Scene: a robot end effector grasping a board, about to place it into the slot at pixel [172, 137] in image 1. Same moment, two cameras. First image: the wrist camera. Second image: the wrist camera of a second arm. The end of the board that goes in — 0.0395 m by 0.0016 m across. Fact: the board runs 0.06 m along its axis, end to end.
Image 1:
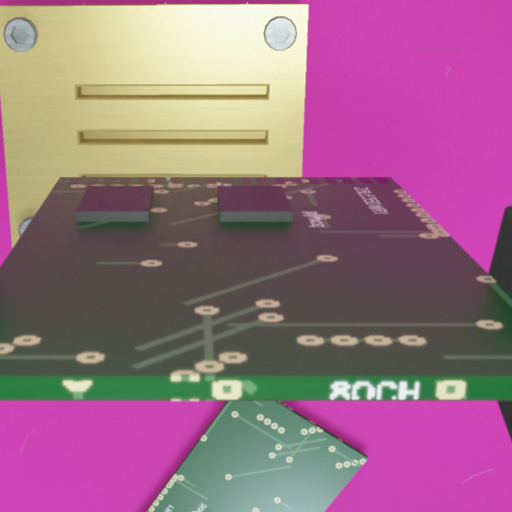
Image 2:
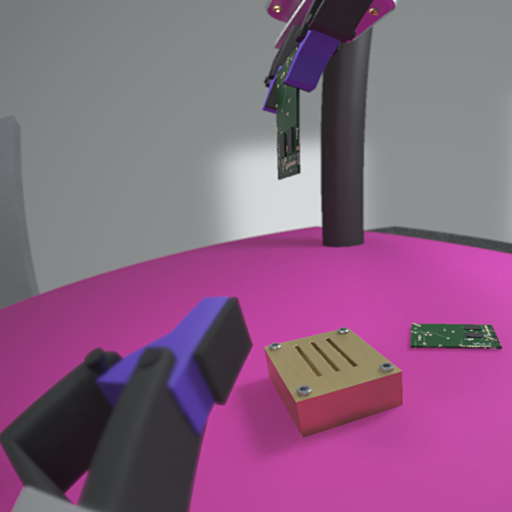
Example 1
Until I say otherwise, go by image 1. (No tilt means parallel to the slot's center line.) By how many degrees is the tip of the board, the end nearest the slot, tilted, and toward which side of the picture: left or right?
2.3° to the left
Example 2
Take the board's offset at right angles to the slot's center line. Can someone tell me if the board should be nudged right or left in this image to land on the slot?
It should be nudged left.
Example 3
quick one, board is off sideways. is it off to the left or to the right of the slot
to the right
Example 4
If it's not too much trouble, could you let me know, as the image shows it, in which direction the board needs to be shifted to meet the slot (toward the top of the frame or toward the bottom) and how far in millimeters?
Toward the bottom of the frame, 8 mm
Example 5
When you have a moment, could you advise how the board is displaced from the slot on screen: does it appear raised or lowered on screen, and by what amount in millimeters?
Raised, 8 mm
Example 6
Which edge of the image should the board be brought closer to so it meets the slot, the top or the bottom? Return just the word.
bottom
